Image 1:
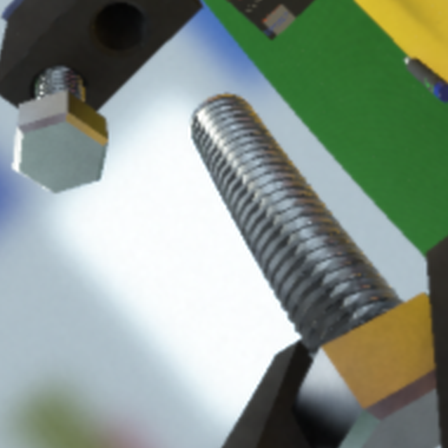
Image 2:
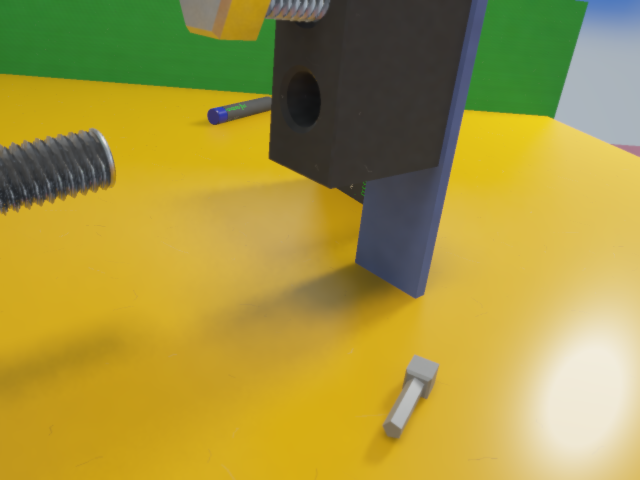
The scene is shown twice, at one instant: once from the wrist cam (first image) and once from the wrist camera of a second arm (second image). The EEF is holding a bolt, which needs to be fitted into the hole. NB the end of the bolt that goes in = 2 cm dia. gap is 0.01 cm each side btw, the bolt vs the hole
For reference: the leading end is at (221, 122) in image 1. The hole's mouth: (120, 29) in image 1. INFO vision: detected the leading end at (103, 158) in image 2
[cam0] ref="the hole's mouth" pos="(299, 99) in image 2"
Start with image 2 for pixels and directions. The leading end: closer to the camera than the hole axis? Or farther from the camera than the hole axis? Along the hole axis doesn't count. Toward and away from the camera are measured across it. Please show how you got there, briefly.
Image 2: leading end at (103, 158), hole at (299, 99)
Image 1: leading end at (221, 122), hole at (120, 29)
Let g be the gap along the axis, d the offset away from image 2's camera, and s the offset downward in image 2
s ≈ 13.5 mm
In image 2 it looks 63.5 mm out along the axis: 0.78 g + 0.62 d - 0.03 s = 63.5
In image 1 it looks 23.3 mm across the axis (right is positive): 0.82 d + 0.57 s = 23.3
Solving: g = 66.8 mm, d = 19.0 mm
Final answer: farther
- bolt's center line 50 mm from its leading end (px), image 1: (293, 237)
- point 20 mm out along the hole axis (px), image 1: (124, 55)
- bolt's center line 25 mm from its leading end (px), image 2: (17, 177)
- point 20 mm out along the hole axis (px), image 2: (253, 102)
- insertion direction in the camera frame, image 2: [0.76, -0.22, 0.62]
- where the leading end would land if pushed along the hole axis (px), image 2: (273, 138)
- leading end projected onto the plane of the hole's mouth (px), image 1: (180, 19)
